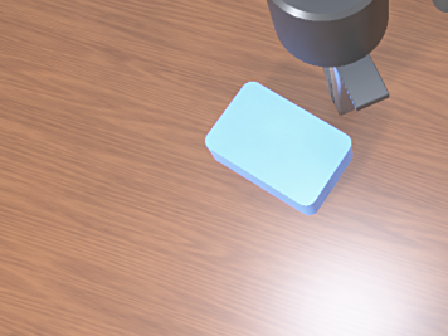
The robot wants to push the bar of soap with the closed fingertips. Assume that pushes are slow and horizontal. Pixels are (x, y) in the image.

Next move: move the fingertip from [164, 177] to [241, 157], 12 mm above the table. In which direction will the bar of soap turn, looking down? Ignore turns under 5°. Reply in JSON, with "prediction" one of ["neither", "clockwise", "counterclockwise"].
{"prediction": "clockwise"}
